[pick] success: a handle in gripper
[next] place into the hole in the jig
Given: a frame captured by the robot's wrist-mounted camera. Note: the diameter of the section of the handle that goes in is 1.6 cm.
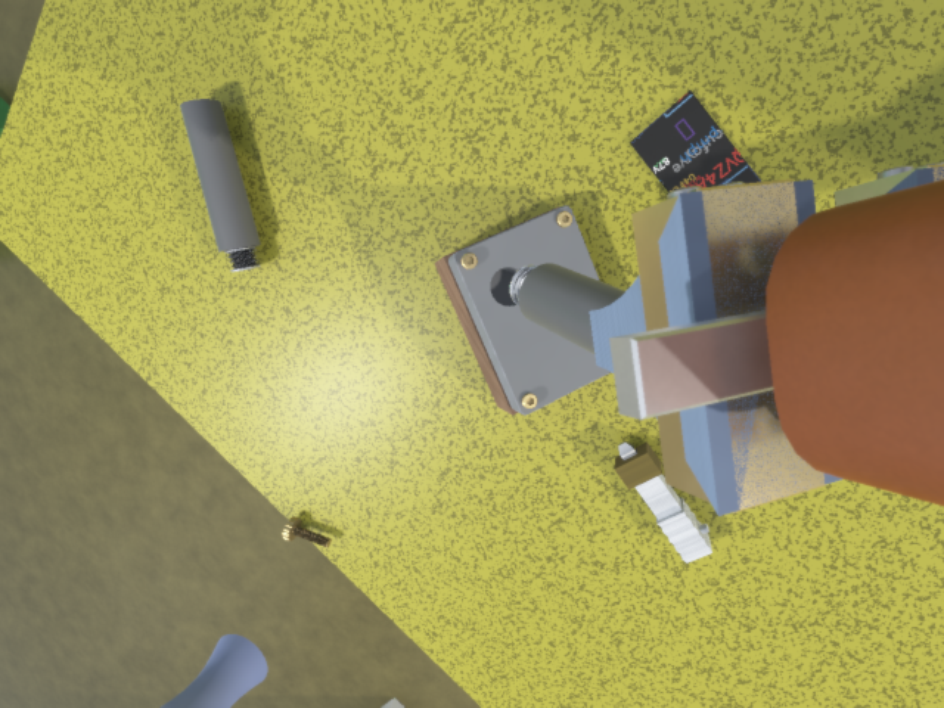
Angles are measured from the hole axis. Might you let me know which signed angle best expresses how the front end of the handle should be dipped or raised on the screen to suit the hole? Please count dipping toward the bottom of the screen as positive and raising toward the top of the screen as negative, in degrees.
+20°
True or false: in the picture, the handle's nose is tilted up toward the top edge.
True
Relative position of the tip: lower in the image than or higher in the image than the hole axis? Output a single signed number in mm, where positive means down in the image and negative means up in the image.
1.1
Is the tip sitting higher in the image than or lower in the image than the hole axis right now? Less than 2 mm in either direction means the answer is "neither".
neither
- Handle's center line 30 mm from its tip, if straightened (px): (558, 278)
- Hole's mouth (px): (509, 286)
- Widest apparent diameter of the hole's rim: 39 px
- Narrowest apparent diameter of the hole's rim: 37 px
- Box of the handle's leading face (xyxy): [510, 265, 543, 305]
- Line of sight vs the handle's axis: 36 degrees
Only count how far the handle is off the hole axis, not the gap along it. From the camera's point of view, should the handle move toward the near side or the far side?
Toward the far side.
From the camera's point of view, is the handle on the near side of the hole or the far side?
The near side.
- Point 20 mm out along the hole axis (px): (524, 283)
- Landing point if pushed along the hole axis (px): (503, 290)
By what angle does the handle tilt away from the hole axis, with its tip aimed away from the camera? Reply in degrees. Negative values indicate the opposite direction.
-11
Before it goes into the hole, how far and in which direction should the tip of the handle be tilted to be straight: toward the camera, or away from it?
11° away from the camera
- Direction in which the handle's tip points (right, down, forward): [-0.45, -0.35, 0.82]
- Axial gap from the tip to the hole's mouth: 31.2 mm
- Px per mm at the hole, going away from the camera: 2.3
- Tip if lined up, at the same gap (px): (533, 280)
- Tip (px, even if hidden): (527, 285)
